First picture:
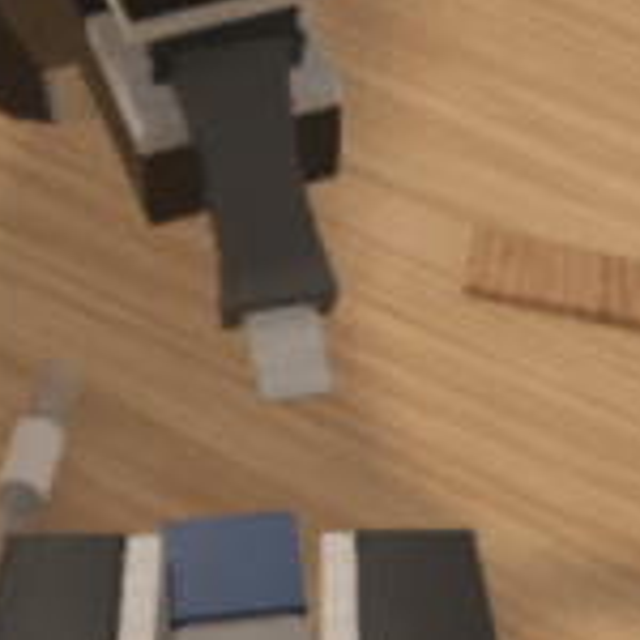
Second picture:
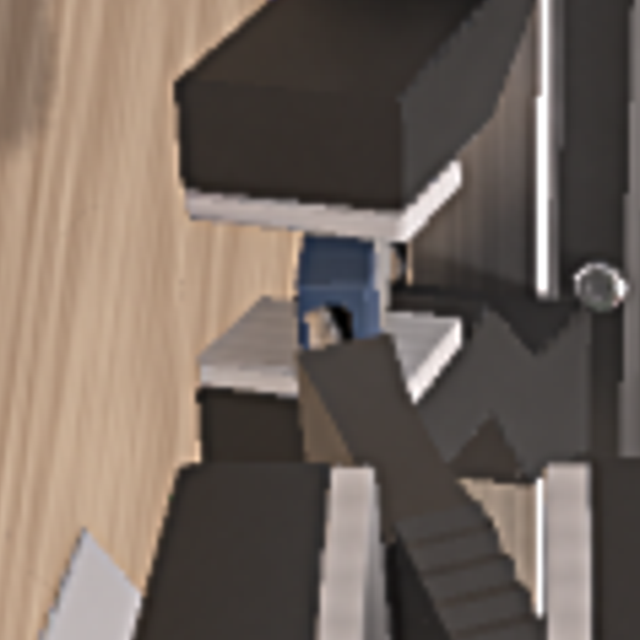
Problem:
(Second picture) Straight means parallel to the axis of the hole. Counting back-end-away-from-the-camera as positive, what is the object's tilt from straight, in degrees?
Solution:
2 degrees

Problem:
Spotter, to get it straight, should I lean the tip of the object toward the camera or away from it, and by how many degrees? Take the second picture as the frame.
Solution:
Away from the camera, 2°

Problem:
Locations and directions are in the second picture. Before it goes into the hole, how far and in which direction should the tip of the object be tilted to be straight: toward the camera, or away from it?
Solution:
2° away from the camera

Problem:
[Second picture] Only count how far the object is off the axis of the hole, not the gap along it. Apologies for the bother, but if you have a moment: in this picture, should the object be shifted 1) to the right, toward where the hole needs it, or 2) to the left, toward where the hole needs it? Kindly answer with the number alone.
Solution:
1

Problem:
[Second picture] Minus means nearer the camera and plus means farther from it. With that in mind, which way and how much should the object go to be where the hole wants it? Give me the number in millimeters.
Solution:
+6.3 mm

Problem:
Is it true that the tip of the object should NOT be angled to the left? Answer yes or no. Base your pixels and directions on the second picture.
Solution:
yes

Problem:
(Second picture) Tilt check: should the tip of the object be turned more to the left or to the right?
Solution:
right
